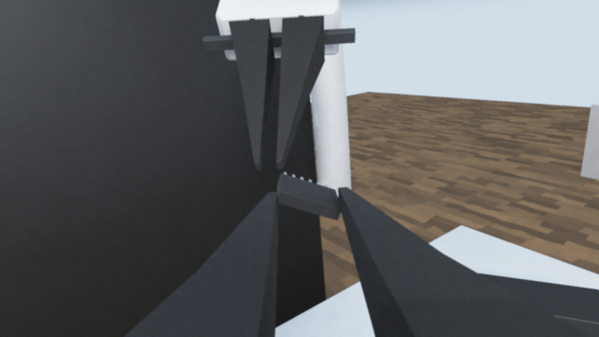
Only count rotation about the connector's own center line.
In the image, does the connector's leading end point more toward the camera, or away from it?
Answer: away
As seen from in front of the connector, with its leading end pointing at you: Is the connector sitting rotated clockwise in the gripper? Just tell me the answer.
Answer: no
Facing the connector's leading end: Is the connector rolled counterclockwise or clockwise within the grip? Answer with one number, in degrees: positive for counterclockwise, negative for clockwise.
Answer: 22
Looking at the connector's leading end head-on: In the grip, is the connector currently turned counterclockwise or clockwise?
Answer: counterclockwise
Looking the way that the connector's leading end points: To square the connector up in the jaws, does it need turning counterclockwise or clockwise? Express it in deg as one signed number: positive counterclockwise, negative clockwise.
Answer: 22
